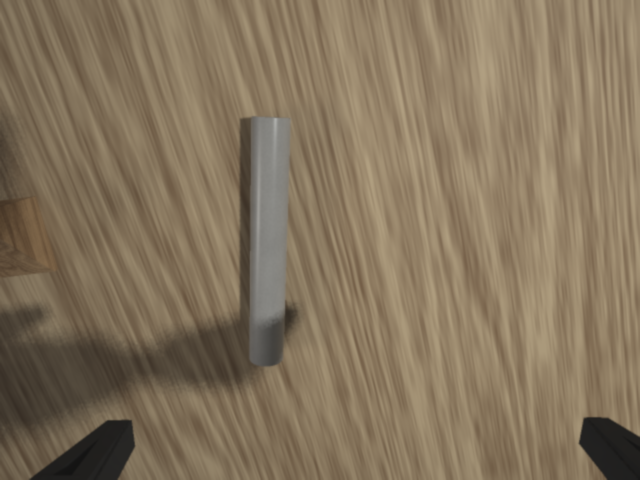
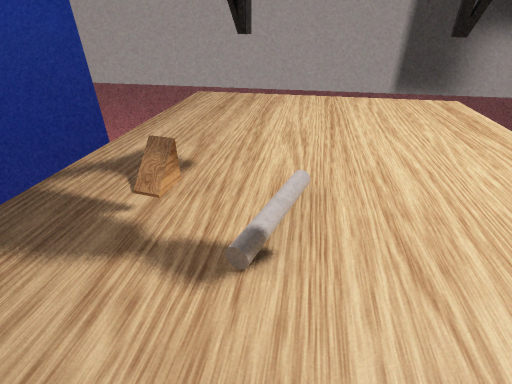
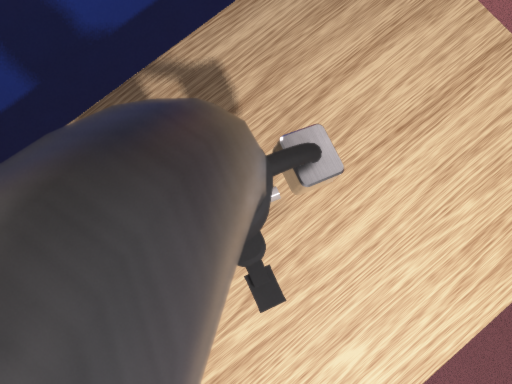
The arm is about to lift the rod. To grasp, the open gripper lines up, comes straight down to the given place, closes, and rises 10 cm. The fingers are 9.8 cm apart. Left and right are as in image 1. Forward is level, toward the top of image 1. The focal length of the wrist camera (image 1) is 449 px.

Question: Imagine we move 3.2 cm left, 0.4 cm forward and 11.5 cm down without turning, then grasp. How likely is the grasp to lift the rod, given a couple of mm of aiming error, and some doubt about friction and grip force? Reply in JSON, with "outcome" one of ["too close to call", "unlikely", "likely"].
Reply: {"outcome": "too close to call"}

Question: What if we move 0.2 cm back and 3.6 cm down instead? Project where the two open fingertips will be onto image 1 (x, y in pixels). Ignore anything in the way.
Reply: [181, 355] and [511, 354]
